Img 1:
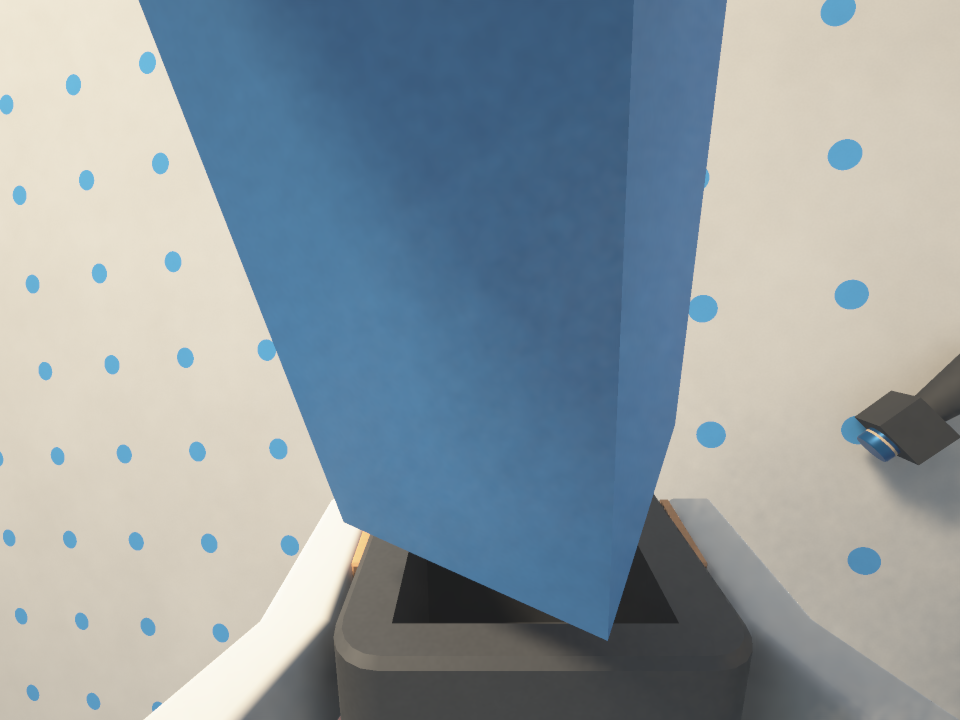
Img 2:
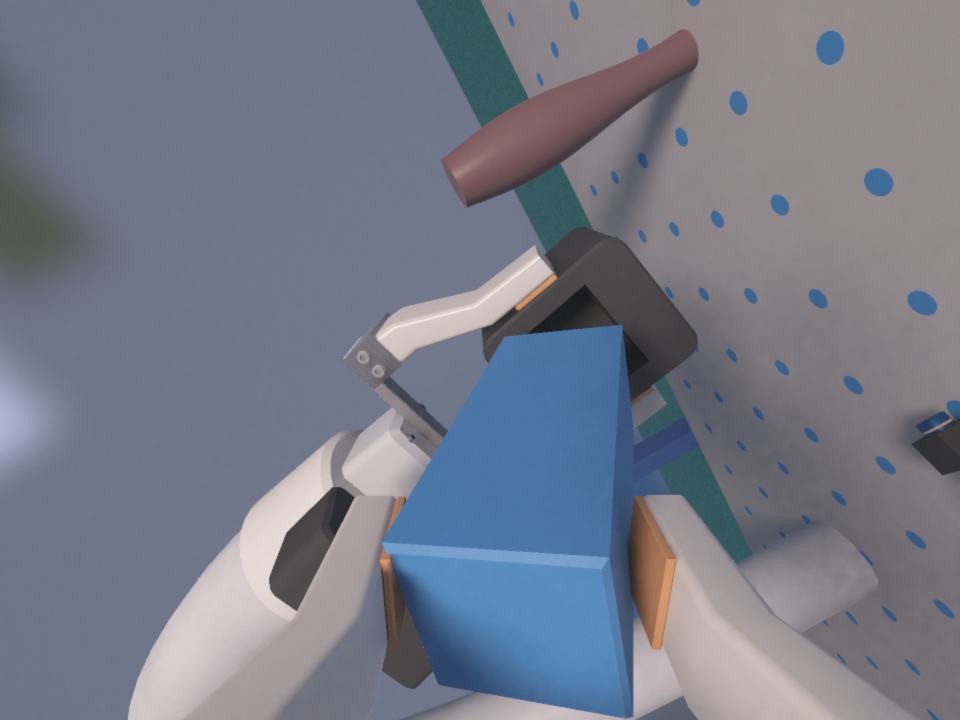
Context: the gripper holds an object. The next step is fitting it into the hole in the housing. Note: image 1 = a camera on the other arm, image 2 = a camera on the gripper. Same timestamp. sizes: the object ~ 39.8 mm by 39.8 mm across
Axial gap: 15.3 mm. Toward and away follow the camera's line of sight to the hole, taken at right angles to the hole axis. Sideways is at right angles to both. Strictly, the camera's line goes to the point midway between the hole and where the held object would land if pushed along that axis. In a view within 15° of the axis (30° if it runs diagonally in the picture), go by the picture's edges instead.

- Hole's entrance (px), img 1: (522, 536)
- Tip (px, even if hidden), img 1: (520, 475)
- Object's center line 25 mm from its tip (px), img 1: (507, 340)
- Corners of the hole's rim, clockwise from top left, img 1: (424, 482), (604, 482), (679, 623), (391, 623)
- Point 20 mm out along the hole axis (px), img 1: (525, 434)
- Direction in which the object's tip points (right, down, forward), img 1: [0.12, 0.85, 0.51]
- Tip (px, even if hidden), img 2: (569, 381)
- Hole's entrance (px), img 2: (576, 358)
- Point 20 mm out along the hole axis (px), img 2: (588, 378)
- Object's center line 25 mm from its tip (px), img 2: (560, 419)
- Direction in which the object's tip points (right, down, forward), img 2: [0.28, -0.44, 0.86]
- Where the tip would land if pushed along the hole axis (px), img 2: (562, 365)
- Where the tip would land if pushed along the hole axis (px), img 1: (518, 558)

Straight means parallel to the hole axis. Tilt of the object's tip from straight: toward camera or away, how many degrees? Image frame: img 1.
Away, 18°

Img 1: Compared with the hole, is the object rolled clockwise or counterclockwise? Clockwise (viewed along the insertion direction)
Clockwise

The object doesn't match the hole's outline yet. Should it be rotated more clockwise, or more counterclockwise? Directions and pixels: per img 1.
It should be rotated more counterclockwise.

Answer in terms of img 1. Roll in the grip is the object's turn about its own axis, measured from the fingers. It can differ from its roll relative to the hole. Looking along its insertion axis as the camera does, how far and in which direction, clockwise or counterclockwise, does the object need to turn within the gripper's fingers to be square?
It needs to turn 13° clockwise in the fingers.

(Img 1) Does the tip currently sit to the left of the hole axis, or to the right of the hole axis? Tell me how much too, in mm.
0.6 mm left

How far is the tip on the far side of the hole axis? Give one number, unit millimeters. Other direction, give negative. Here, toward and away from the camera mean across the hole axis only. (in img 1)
-6.1

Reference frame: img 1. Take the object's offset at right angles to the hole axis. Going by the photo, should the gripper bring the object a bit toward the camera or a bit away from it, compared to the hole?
A bit away from the camera, 6.1 mm.

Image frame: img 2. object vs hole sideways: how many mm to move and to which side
6.1 mm, right

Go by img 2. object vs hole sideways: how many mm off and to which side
6.1 mm, left
